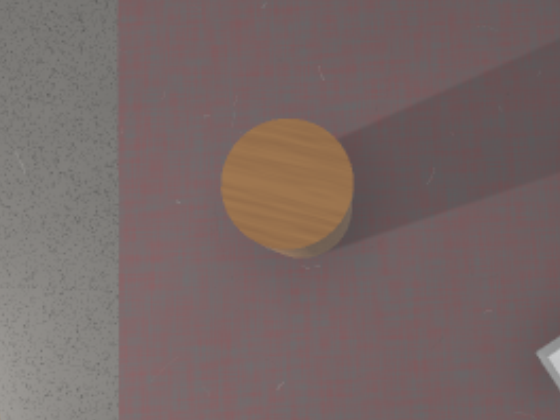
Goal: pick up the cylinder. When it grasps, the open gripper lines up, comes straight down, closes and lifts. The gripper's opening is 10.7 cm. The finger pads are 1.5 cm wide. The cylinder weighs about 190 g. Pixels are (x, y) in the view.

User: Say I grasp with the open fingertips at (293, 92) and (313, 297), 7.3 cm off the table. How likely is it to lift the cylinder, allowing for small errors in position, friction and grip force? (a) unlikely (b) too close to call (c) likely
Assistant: c
